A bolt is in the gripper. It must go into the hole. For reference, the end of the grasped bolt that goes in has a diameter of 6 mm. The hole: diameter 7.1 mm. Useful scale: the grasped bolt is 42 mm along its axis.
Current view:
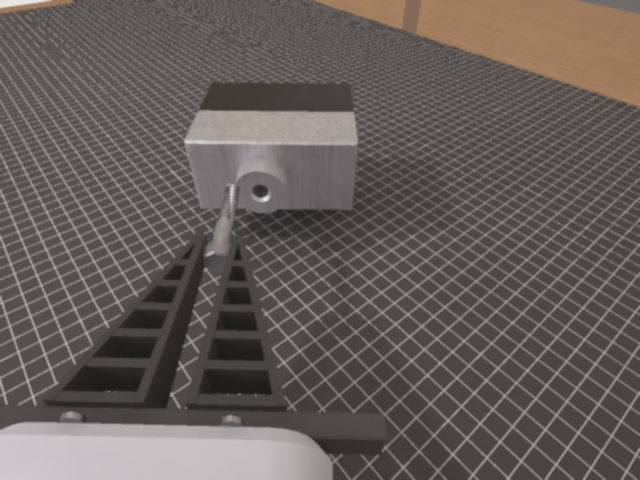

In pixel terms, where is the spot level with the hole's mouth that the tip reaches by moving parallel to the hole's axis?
[235, 178]
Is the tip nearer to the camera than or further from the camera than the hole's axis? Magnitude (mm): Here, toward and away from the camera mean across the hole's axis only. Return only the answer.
4.7 mm nearer
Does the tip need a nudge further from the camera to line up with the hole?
yes
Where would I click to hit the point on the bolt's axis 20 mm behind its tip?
[225, 220]
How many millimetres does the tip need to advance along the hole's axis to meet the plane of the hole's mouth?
7.7 mm
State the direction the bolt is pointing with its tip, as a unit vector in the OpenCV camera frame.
[-0.02, -0.68, 0.73]
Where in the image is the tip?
[233, 189]
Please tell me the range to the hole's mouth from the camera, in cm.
17.8 cm
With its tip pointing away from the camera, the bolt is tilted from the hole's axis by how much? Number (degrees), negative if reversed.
1
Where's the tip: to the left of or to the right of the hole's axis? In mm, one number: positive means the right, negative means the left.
-11.4
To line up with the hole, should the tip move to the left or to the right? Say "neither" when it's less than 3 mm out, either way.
right
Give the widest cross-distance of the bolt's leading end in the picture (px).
15
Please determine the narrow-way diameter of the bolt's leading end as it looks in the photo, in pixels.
11
